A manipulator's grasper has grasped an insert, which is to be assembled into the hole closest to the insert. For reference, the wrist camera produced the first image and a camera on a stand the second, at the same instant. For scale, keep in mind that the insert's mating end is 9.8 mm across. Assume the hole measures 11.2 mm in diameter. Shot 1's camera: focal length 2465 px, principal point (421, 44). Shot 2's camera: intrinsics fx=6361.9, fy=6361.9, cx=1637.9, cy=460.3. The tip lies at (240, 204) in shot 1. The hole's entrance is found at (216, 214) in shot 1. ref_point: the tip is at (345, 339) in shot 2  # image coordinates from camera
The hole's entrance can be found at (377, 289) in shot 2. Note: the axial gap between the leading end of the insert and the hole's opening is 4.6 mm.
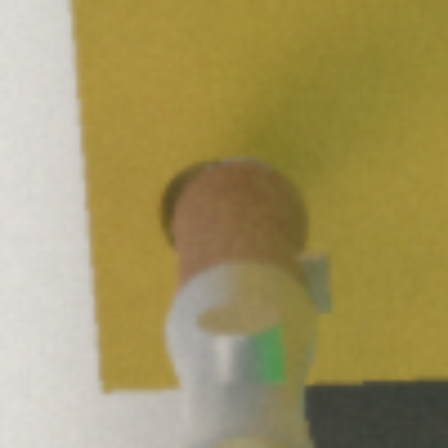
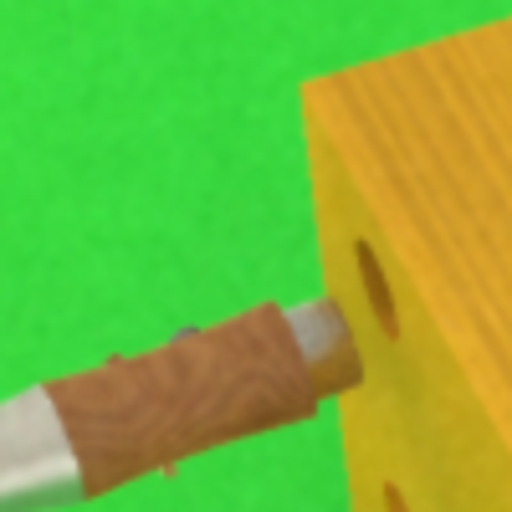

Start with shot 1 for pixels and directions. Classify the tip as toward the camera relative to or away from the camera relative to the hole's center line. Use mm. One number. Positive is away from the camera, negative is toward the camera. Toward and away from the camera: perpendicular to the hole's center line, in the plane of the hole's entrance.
-3
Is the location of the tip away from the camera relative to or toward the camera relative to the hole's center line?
toward
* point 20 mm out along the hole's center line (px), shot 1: (206, 295)
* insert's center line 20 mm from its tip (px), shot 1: (242, 285)
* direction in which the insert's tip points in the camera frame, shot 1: [-0.08, -0.29, 0.95]
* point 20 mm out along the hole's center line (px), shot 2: (187, 352)
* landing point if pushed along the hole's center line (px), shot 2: (389, 325)
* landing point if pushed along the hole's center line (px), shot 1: (242, 187)
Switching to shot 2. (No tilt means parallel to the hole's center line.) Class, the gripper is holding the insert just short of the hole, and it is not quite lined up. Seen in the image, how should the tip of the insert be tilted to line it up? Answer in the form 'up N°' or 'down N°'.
down 2°
